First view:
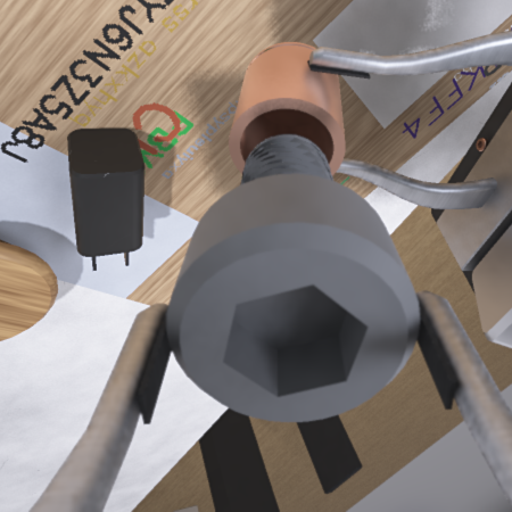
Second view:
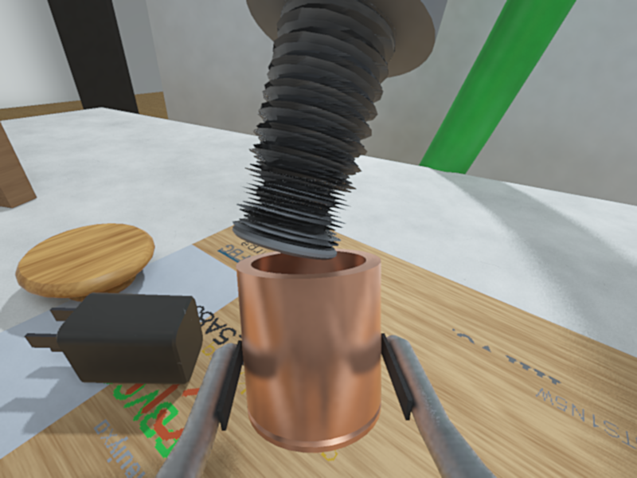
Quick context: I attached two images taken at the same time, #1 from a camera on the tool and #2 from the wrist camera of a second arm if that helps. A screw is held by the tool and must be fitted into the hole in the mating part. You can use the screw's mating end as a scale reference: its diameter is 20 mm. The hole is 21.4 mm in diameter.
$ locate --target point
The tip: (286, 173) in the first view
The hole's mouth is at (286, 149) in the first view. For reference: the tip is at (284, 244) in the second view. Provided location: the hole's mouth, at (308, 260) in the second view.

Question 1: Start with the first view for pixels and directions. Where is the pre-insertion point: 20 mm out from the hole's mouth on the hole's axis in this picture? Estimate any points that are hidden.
(282, 210)

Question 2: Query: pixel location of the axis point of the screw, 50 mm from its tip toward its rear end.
(293, 332)

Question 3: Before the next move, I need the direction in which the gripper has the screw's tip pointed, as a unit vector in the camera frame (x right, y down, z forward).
[-0.02, -0.41, 0.91]

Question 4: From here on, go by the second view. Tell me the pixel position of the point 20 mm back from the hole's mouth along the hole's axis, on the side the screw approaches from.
(304, 149)

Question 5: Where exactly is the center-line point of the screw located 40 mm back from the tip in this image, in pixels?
(344, 10)

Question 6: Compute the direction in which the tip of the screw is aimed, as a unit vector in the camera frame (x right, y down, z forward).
[-0.26, 0.96, 0.14]

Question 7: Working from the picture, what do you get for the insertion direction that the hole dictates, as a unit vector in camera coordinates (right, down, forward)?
[0.04, 0.99, 0.16]

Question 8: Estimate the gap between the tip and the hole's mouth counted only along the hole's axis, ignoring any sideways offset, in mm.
3.3 mm

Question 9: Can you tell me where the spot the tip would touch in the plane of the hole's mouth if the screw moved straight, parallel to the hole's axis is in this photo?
(285, 262)

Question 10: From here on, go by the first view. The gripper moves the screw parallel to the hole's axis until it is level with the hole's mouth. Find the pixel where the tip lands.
(287, 164)
